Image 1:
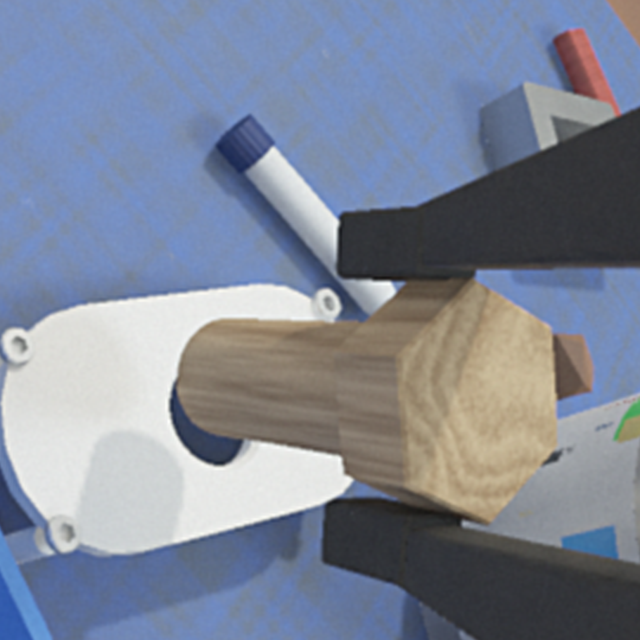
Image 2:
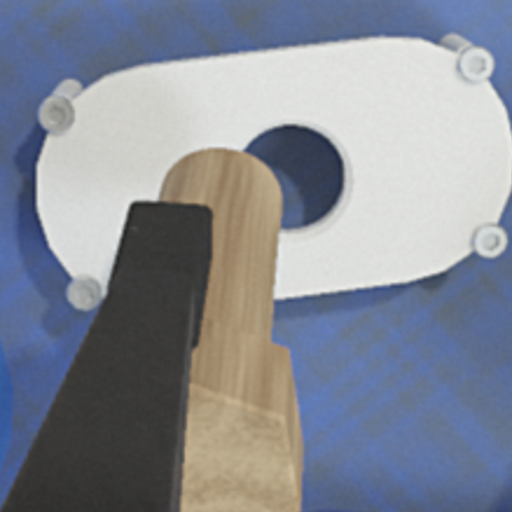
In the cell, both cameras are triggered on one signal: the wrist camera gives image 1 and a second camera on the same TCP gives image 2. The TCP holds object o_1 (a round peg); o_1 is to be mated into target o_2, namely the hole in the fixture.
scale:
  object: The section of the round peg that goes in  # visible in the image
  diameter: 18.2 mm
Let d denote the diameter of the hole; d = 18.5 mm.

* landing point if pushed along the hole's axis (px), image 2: [219, 172]
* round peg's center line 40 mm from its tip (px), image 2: [192, 376]
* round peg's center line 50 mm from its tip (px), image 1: [446, 400]

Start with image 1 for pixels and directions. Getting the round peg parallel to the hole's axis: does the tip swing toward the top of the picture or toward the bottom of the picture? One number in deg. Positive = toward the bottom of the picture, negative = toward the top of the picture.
16
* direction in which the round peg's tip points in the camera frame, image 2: [-0.03, -0.51, 0.86]

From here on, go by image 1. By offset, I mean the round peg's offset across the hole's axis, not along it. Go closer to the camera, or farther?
Farther.
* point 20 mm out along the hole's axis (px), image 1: [291, 382]
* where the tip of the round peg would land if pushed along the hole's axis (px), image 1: [159, 405]

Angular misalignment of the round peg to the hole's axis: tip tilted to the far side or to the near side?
far side

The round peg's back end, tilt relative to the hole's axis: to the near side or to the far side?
near side
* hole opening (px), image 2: [290, 181]
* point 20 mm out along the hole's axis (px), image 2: [299, 212]
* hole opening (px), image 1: [216, 412]
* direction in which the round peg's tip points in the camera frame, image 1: [-0.41, -0.03, 0.91]
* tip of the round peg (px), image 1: [226, 376]
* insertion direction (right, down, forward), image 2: [-0.16, -0.22, 0.96]
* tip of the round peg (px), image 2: [220, 200]

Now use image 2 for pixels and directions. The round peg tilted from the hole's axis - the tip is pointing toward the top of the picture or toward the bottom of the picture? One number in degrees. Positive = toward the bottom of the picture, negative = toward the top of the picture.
-18

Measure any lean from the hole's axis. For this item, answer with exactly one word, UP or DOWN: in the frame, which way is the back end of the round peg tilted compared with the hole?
DOWN
